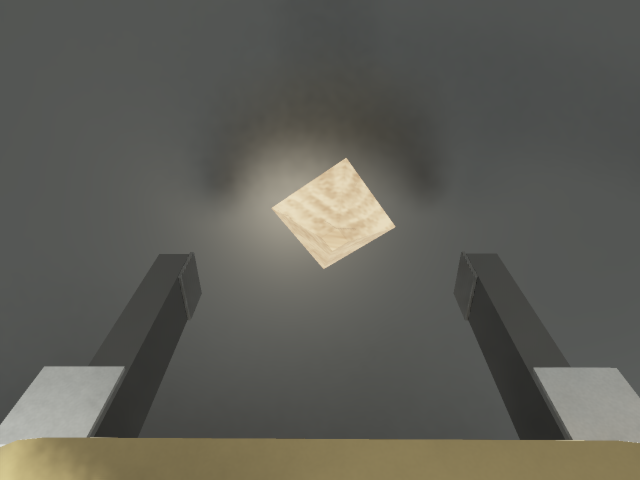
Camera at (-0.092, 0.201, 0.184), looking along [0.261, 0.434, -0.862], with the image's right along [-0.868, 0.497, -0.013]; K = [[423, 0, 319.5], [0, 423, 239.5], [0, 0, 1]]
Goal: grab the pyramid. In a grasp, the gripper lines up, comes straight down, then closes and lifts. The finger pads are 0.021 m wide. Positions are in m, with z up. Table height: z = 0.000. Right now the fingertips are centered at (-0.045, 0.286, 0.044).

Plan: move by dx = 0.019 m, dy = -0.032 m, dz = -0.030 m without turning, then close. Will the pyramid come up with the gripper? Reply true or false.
false
